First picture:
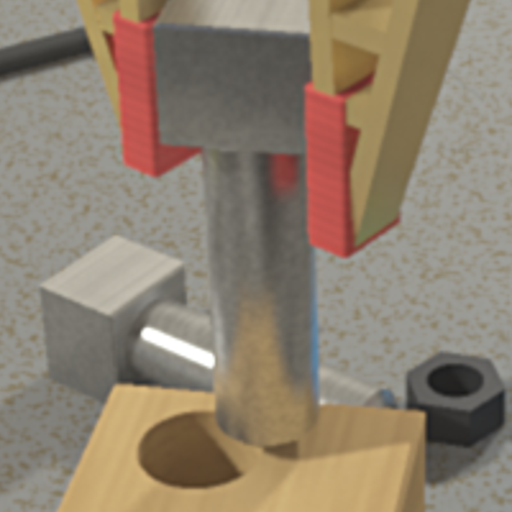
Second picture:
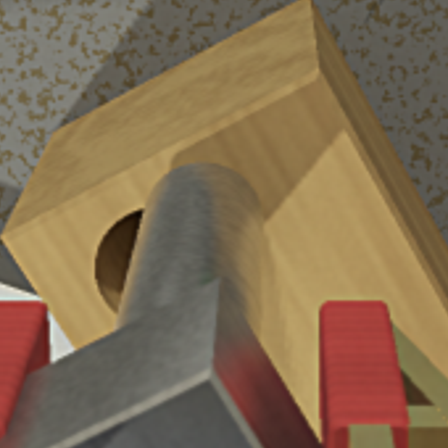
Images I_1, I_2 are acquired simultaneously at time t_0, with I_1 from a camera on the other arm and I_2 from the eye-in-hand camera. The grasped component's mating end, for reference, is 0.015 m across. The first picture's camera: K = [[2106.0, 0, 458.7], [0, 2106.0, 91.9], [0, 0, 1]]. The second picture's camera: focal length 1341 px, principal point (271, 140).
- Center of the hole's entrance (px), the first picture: (199, 448)
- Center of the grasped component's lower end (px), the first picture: (268, 423)
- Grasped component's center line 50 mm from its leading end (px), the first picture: (256, 120)
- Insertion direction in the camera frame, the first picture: [-0.01, 0.88, 0.48]
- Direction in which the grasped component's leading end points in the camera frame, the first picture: [-0.01, 0.88, 0.48]
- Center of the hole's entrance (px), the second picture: (163, 270)
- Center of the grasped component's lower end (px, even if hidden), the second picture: (204, 213)
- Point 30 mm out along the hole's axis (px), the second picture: (142, 381)
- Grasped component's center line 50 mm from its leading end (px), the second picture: (177, 411)
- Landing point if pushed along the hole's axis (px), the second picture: (204, 208)
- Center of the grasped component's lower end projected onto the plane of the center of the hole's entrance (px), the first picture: (268, 433)
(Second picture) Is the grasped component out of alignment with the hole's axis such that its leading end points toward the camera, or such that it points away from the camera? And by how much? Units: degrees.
0 degrees
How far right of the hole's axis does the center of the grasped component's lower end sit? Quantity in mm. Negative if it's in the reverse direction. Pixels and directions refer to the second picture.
3.9
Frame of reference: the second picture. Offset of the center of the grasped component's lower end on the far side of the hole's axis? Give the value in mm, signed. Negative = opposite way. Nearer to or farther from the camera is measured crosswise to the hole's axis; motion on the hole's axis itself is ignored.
-9.4
